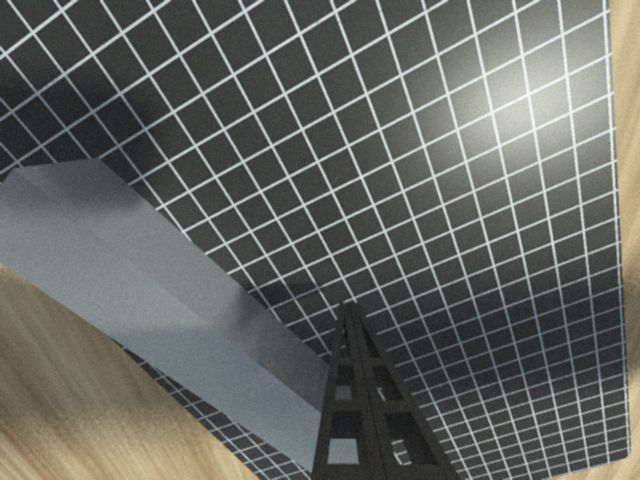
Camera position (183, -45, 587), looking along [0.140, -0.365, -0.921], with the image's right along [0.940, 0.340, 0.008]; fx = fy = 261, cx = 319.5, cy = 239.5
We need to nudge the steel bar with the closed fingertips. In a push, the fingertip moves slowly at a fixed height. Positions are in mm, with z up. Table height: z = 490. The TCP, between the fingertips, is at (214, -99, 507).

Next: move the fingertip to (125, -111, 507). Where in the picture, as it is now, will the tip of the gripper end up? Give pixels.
(95, 262)

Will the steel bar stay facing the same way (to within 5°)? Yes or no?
No
